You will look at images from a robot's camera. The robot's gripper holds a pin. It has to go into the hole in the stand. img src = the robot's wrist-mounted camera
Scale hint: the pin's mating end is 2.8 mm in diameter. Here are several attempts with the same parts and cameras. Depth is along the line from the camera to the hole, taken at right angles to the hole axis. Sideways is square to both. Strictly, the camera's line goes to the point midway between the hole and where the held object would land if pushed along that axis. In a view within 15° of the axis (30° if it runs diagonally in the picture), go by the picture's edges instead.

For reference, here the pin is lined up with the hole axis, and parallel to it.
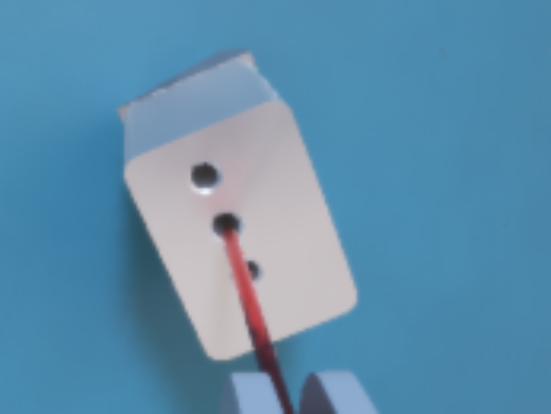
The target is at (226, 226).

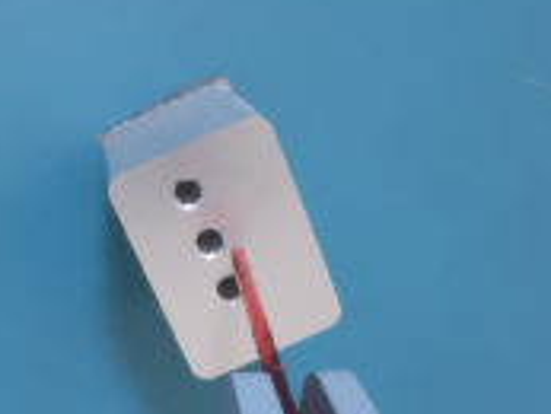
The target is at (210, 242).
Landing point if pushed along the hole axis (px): (234, 244)

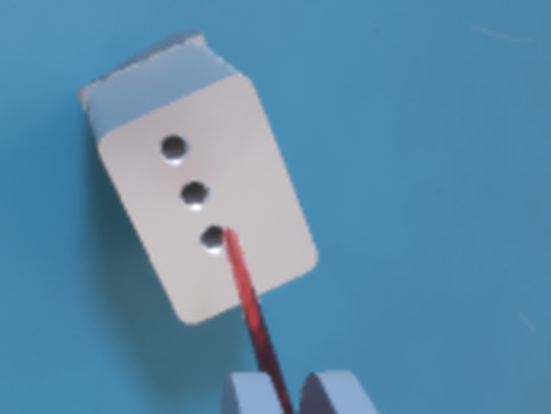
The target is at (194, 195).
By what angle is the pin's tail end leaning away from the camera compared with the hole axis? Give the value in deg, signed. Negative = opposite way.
-4
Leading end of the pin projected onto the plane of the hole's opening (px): (212, 204)

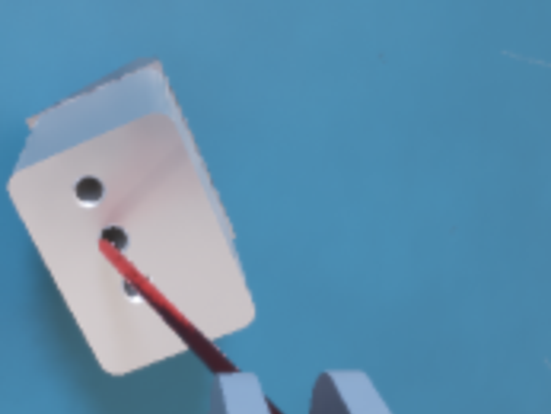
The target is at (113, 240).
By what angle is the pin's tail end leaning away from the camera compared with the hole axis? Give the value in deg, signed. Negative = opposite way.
-3
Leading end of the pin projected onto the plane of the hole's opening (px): (99, 235)

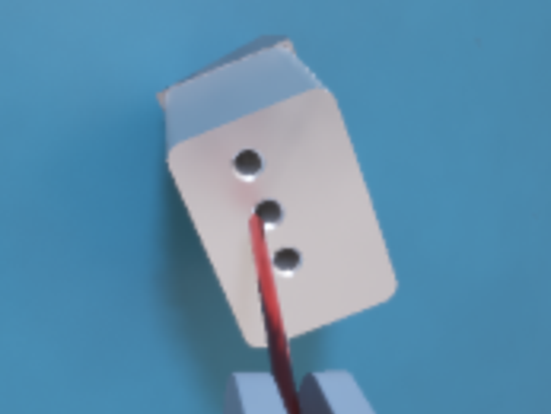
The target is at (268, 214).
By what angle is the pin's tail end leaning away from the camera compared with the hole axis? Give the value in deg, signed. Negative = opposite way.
1
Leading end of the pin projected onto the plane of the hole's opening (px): (253, 213)

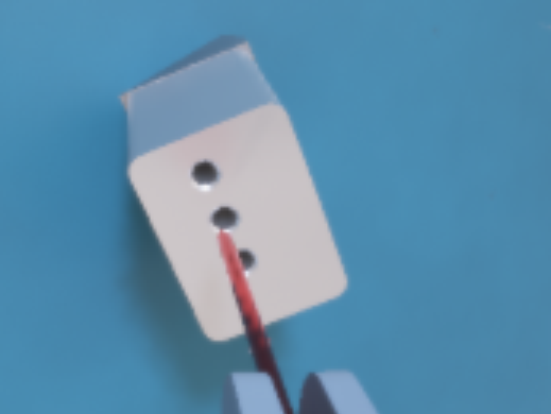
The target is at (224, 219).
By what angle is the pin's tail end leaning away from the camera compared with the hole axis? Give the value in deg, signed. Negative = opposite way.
-5
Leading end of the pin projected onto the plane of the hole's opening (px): (215, 208)

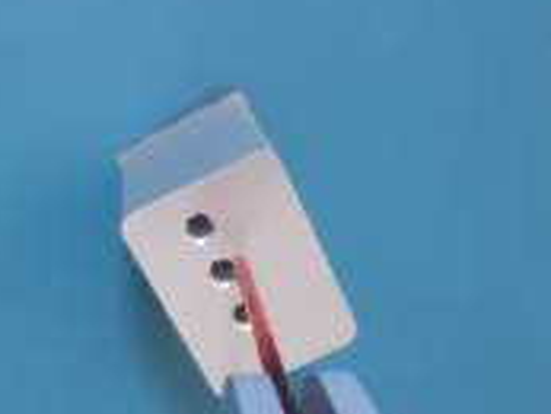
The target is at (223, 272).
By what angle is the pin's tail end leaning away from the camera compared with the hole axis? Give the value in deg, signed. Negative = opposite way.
-6
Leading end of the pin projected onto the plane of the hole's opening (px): (236, 251)

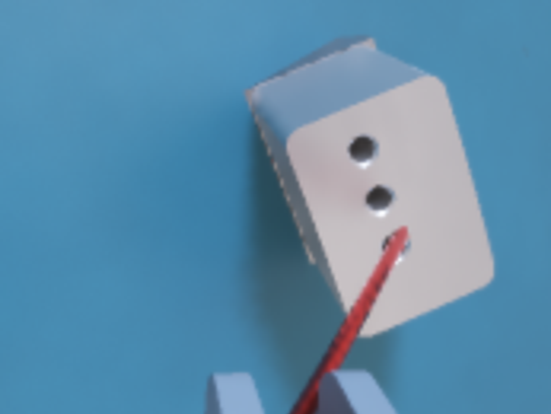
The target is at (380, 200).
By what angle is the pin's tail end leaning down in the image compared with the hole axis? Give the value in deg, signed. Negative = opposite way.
5
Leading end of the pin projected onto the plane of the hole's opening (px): (392, 212)
